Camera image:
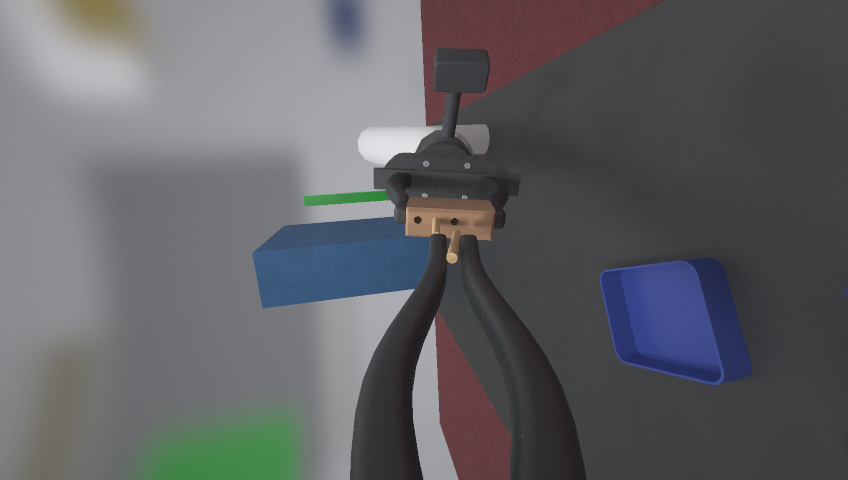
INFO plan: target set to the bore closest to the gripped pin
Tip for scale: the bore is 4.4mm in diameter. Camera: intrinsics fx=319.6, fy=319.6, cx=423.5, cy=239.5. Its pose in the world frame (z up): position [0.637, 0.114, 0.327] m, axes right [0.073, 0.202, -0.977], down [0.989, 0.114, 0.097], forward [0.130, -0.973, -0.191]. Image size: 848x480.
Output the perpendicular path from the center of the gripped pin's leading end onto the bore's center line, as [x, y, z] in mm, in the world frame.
[-0.2, 0.0, 0.3]

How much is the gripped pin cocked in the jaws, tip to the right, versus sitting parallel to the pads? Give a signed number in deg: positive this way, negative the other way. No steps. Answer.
6

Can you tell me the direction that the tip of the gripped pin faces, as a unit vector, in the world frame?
[-0.09, -0.93, -0.34]

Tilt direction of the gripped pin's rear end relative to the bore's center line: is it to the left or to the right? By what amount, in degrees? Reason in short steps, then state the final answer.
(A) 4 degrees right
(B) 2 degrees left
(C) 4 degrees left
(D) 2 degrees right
Tip at x=456, y=233
30 mm back along its center line: x=453, y=249
If it were straight, that would be at x=460, y=260
The difference has a component of 5.4 px to the left
At about 2.49 px/mm, that's 5.4 / 2.49 = 2.2 mm
Its rear end leans asin(2.2 / 30) = 4° that way, so its tip points to the right
=> C

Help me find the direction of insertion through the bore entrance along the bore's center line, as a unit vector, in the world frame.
[-0.26, -0.93, -0.25]

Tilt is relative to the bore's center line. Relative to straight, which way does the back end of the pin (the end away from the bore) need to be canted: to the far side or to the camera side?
Far side

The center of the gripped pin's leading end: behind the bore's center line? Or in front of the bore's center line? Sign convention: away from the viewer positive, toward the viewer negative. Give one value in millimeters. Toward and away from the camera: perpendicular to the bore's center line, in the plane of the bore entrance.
0.3
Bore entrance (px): x=454, y=221
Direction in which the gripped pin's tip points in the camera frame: [0.14, -0.23, 0.96]
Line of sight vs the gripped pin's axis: 12 degrees
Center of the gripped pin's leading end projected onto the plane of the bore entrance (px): x=455, y=222
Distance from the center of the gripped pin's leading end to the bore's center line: 0.4 mm
